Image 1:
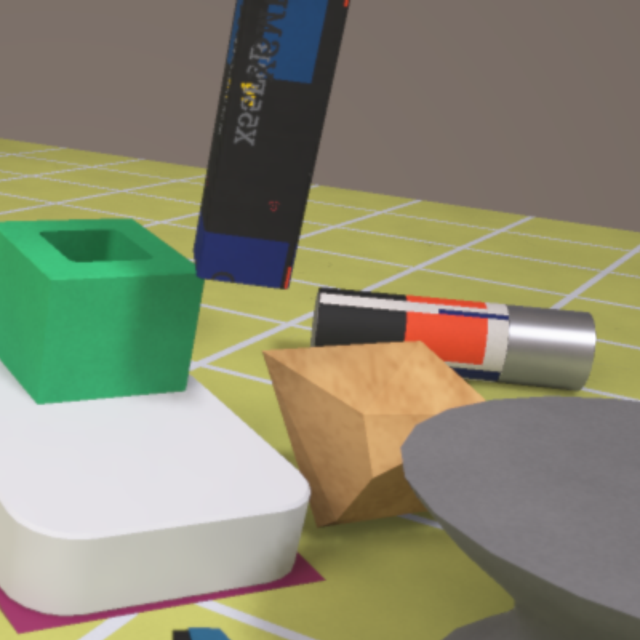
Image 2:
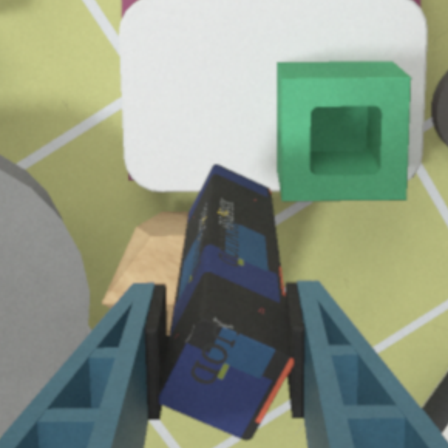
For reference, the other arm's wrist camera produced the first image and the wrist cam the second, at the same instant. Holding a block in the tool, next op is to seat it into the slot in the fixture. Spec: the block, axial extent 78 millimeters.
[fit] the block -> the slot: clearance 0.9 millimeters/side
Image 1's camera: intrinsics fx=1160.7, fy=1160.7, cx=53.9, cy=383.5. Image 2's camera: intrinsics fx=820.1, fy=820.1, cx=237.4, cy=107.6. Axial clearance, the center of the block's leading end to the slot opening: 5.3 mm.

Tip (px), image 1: (239, 269)
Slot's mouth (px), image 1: (95, 245)
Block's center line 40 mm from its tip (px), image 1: (285, 31)
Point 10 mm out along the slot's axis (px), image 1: (101, 194)
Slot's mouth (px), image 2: (345, 140)
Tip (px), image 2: (229, 203)
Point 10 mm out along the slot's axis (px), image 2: (351, 152)
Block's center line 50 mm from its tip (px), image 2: (227, 296)
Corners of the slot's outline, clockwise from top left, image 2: (310, 106), (382, 105), (380, 174), (309, 175)
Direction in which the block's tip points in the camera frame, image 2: [0.00, -0.23, 0.97]
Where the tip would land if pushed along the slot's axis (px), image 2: (229, 196)
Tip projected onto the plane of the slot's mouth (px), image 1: (234, 297)
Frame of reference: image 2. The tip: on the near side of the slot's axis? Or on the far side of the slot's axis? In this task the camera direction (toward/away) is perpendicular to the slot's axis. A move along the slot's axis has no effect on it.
Far side
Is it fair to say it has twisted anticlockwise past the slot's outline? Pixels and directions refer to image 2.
No
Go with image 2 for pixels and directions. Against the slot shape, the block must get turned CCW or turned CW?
CCW
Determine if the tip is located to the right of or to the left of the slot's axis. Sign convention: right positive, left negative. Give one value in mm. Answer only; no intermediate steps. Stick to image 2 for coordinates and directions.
-31
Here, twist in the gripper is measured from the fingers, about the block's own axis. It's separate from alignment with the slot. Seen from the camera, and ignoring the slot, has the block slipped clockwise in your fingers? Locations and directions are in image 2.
Yes
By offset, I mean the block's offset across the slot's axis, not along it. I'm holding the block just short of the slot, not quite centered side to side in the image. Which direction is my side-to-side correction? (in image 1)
Leftward.
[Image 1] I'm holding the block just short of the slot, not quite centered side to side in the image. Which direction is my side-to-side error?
Rightward.
